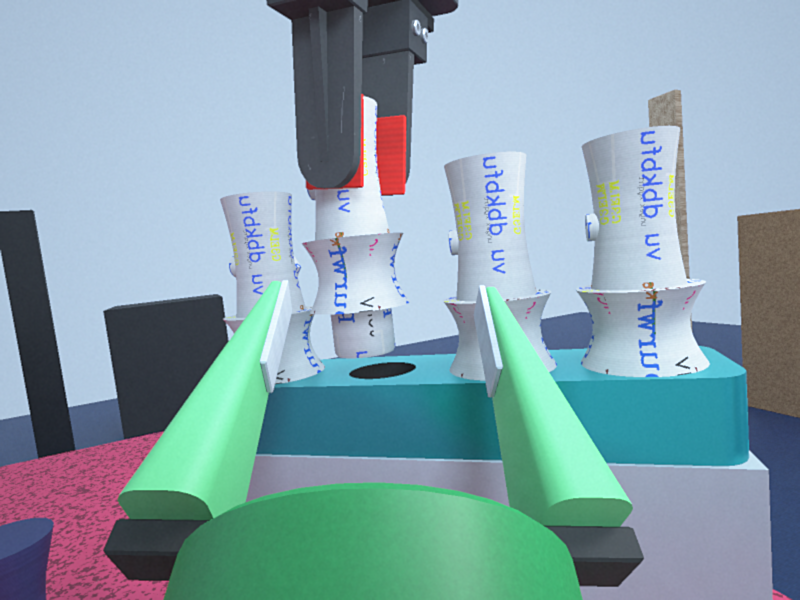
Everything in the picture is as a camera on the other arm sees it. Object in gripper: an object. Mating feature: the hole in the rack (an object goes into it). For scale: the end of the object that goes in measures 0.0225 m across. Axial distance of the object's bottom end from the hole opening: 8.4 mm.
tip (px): (365, 351)
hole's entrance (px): (382, 370)
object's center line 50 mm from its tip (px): (350, 214)
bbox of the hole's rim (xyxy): [348, 361, 416, 379]
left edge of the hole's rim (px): (348, 374)
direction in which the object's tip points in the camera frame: [0.10, 0.99, 0.09]
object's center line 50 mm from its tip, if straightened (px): (350, 214)
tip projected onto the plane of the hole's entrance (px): (368, 373)
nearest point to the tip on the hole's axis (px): (380, 348)
